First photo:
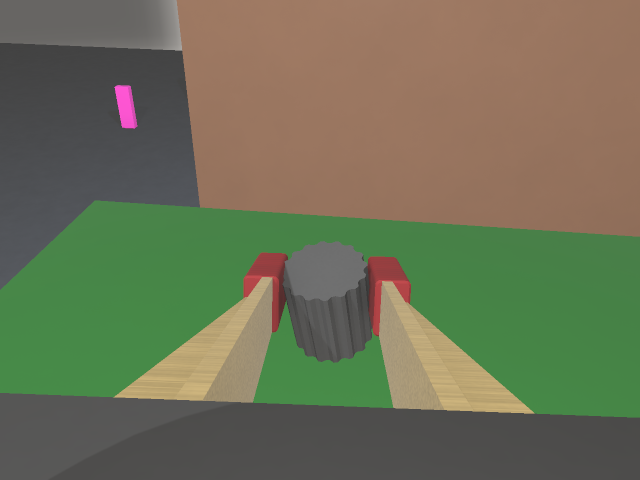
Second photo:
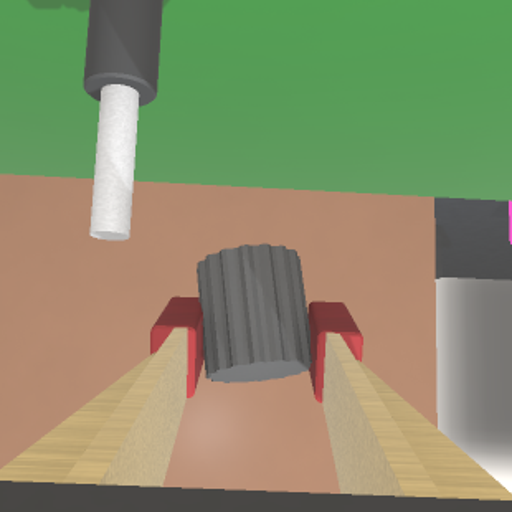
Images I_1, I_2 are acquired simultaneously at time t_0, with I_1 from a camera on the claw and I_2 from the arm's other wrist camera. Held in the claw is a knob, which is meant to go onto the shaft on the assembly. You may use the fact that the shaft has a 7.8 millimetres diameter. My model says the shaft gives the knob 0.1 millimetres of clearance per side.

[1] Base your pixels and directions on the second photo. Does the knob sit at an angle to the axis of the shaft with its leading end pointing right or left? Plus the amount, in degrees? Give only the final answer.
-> Left, 7°

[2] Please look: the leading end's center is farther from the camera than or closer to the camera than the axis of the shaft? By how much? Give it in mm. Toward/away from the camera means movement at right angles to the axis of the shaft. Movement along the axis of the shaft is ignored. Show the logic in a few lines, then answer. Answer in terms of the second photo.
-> The second photo: leading end at x=248, y=263, shaft at x=109, y=235
The first photo: leading end at x=333, y=330, shaft at x=437, y=361
Let g be the gap along the axis, d the offset away from the second photo's camera, and s the offset to the right in the second photo
s ≈ 28.7 mm
In the second photo it looks 3.3 mm out along the axis: 0.97 g + 0.22 d - 0.02 s = 3.3
In the first photo it looks 1.7 mm out along the axis: 0.73 g + 0.67 d - 0.11 s = 1.7
Solving: g = 3.1 mm, d = 3.8 mm
=> Farther, 3.8 mm

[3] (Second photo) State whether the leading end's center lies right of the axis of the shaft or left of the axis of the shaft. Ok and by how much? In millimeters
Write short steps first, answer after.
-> Leading end at x=248, y=263, shaft at x=109, y=235
Gap along the axis ≈ 3.2 mm
Pushed straight on, it lands at x=248, y=248
Its miss has a component of 139.3 px right
Scale that way ≈ 4.86 px/mm
Offset = 139.3 / 4.86 = 28.7 mm
=> Right, 28.7 mm

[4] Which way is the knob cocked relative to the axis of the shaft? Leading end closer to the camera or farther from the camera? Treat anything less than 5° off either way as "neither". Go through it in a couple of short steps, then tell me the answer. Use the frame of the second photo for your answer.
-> If it were straight, the knob would be seen about 79° from end-on
It's seen about 70° from end-on
Its tail end leans 79 - 70 = 9° closer to the camera, so its leading end points farther from the camera
=> Farther
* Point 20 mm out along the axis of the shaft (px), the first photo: x=448, y=302
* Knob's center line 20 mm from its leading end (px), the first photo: x=325, y=278
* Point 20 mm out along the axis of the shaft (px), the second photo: x=102, y=335
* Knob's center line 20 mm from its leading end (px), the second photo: x=258, y=356
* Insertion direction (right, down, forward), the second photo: [0.04, -0.99, 0.17]
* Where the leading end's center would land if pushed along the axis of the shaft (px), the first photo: x=333, y=339

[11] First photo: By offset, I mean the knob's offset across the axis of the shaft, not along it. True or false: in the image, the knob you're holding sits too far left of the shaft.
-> True

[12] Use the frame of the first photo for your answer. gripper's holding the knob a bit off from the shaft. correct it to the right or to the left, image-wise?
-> to the right
